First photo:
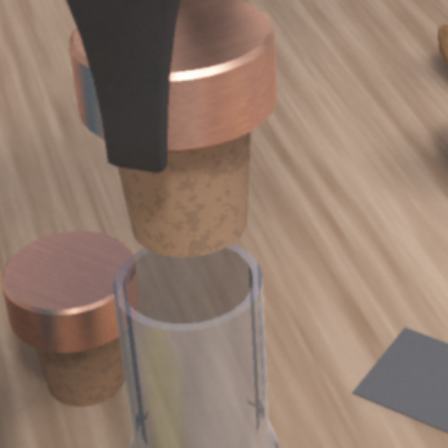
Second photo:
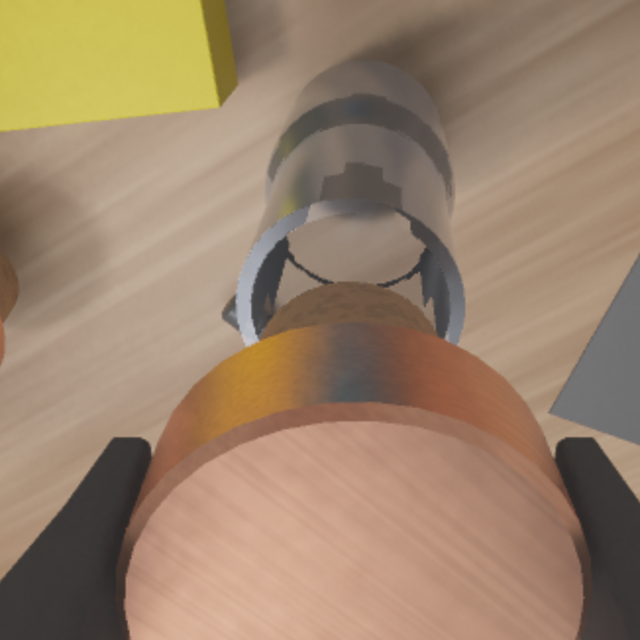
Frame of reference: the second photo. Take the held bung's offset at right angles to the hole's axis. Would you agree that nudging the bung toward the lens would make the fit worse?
No
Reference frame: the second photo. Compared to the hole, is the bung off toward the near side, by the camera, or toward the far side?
Toward the far side, 1 mm.
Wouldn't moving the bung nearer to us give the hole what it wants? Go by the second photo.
Yes
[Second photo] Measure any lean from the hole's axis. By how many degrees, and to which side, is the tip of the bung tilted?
2° to the left
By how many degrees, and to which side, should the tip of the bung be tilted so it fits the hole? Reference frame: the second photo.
2° to the right
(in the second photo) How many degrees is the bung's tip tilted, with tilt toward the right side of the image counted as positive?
-2°
